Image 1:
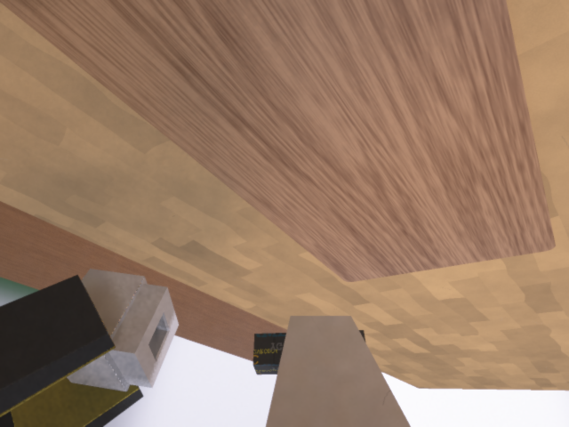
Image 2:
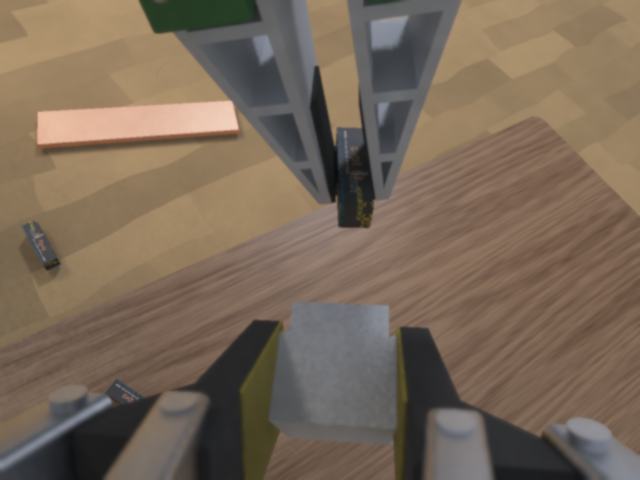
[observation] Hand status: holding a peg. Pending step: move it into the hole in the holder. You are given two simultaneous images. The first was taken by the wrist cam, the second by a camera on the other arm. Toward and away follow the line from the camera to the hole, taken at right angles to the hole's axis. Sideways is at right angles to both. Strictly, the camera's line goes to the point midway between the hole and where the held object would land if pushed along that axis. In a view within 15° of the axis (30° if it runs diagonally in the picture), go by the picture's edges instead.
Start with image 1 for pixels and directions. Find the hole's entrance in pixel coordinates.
(159, 337)

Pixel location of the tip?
(255, 354)

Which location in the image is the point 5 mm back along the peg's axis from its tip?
(273, 353)

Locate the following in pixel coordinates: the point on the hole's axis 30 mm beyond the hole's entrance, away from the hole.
(263, 352)

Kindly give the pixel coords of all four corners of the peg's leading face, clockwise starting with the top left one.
(254, 333), (258, 345), (256, 374), (252, 364)

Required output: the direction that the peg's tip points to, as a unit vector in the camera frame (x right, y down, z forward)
[-1.00, 0.05, 0.04]

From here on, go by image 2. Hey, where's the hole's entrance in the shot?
(343, 320)

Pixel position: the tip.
(355, 217)

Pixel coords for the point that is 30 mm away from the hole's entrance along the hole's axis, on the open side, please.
(350, 209)

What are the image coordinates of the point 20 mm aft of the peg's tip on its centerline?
(351, 163)

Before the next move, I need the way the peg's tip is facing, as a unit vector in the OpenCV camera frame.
[0.01, 0.79, -0.61]

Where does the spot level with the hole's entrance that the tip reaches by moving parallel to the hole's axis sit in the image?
(349, 320)

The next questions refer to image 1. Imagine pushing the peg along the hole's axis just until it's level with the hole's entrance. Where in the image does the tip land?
(161, 339)

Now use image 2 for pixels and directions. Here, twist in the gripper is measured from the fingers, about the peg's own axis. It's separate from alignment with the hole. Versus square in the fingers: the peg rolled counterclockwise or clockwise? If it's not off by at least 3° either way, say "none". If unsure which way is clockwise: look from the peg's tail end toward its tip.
counterclockwise

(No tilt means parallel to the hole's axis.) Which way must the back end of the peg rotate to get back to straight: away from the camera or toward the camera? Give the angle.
Toward the camera, 8°

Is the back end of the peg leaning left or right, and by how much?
Left, 5°

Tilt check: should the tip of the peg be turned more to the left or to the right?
left

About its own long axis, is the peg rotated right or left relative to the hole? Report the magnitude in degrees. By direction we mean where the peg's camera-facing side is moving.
7° right
